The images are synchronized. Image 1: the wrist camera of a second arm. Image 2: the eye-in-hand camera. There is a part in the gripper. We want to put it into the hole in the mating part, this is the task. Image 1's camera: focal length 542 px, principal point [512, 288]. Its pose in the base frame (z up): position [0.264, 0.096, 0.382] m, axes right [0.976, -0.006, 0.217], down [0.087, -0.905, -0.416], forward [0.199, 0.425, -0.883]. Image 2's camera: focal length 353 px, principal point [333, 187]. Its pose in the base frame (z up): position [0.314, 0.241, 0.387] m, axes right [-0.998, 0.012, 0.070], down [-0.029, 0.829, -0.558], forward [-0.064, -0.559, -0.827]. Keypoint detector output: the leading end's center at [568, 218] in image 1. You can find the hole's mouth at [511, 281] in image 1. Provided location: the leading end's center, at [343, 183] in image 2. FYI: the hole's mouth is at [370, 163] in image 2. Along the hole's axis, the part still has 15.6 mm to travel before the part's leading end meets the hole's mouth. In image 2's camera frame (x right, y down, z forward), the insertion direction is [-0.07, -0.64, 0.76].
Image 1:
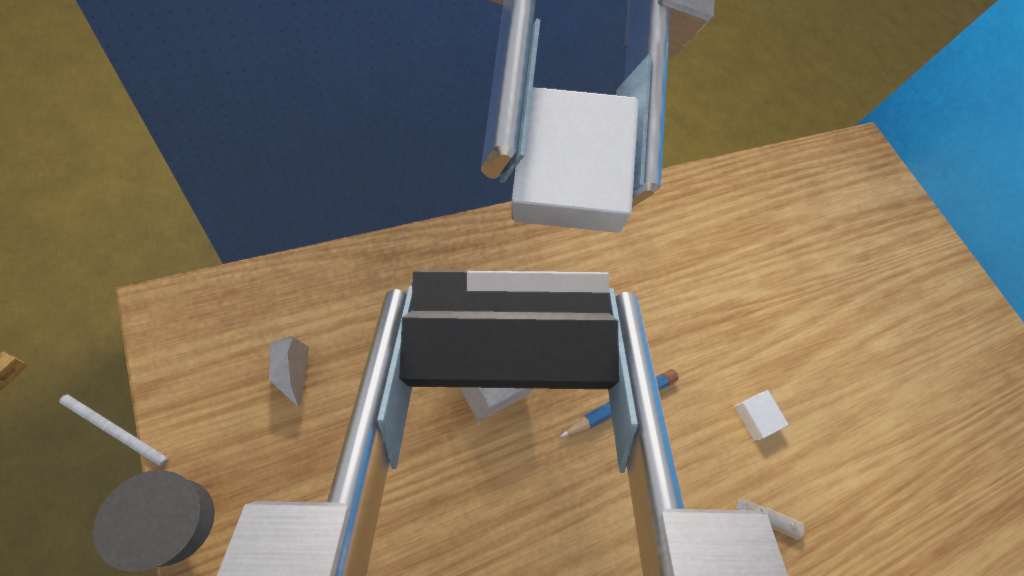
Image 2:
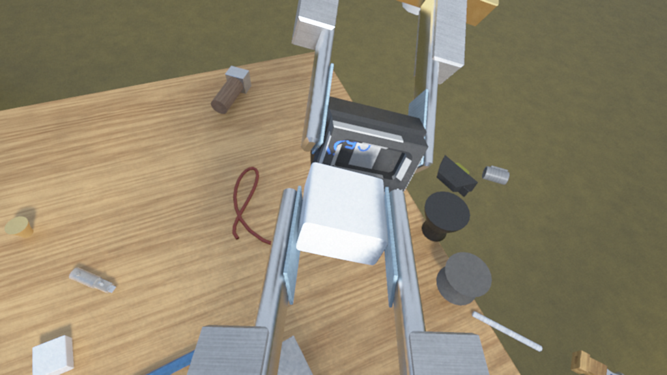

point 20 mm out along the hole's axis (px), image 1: [512, 199]
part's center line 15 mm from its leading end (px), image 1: [574, 160]
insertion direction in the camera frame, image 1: [-0.01, 0.99, -0.16]
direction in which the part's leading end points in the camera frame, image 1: [-0.11, 0.97, -0.22]
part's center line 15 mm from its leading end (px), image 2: [342, 212]
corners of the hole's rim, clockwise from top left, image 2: [343, 142], [409, 156], [395, 183], [333, 171]
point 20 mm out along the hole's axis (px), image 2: [379, 195]
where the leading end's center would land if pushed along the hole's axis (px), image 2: [339, 159]
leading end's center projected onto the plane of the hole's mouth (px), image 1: [568, 283]

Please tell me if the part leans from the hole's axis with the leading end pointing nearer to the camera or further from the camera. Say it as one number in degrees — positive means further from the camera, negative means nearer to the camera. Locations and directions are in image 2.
-1

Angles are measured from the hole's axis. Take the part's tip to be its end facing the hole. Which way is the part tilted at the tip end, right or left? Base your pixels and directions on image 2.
Right

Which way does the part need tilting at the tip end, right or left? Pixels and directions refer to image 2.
Left

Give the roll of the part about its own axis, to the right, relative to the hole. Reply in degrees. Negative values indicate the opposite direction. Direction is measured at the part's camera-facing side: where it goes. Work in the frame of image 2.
0

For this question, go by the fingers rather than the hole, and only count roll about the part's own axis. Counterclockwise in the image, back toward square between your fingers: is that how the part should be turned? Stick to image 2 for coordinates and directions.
Yes

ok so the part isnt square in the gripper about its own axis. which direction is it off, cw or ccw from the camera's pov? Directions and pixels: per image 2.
cw

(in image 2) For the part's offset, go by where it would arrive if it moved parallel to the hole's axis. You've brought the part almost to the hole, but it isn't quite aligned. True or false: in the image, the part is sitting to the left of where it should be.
True

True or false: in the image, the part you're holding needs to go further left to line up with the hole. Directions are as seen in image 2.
False

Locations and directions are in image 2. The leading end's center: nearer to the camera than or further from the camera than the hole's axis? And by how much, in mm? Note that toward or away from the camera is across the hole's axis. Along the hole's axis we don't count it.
nearer, 6 mm

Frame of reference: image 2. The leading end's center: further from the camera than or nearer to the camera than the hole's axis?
nearer
